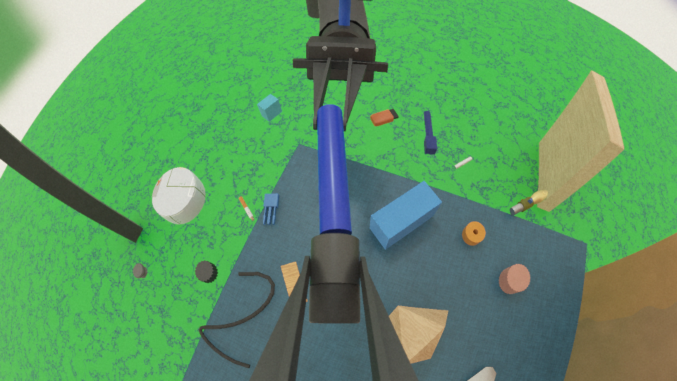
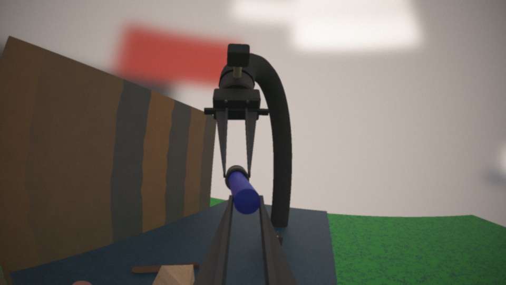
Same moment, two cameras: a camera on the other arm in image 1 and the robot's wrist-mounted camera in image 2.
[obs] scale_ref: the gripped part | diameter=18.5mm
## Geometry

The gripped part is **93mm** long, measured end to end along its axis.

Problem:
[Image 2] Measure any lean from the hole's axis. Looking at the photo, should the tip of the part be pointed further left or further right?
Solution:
It should be pointed further right.
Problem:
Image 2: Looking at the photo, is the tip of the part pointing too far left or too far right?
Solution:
It's pointing too far left.
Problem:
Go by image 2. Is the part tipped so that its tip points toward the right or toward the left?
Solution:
Its tip points toward the left.
